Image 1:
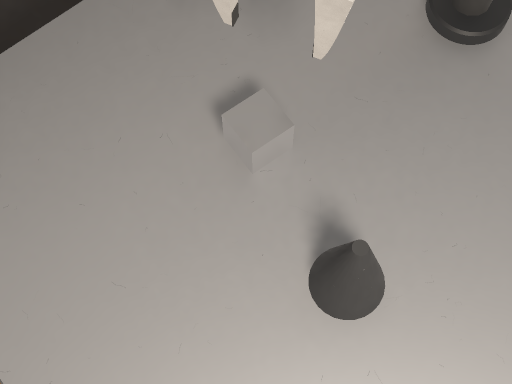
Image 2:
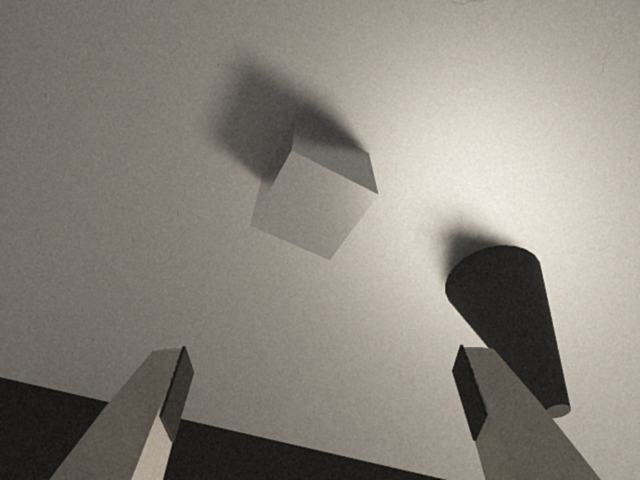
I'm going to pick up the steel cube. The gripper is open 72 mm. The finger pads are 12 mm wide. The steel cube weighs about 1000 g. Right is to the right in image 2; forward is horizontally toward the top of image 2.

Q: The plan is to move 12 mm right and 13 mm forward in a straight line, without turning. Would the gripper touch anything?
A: No.
